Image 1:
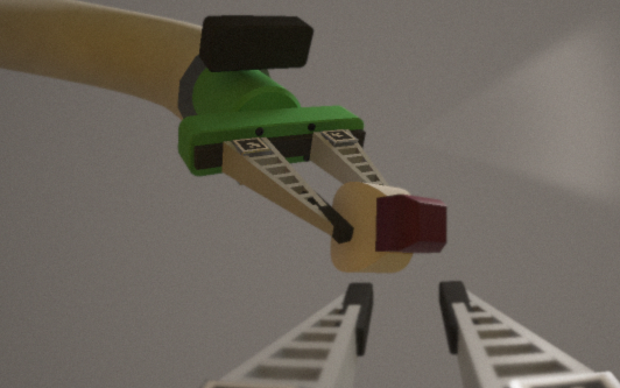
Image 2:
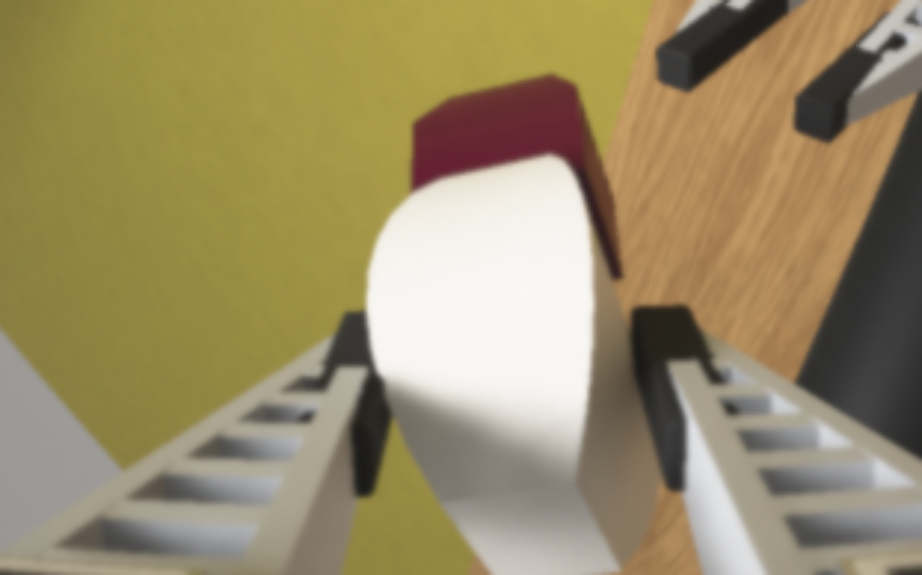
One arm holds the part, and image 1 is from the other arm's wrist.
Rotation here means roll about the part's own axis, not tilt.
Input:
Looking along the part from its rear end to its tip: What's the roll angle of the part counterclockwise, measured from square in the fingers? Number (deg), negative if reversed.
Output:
15
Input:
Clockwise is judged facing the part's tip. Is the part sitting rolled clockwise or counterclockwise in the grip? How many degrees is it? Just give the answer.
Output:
clockwise, 15 deg
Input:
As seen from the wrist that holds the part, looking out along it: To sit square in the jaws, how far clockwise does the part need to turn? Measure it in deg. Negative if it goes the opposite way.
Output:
15
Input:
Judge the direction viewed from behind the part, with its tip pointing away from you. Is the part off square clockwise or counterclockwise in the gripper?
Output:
counterclockwise
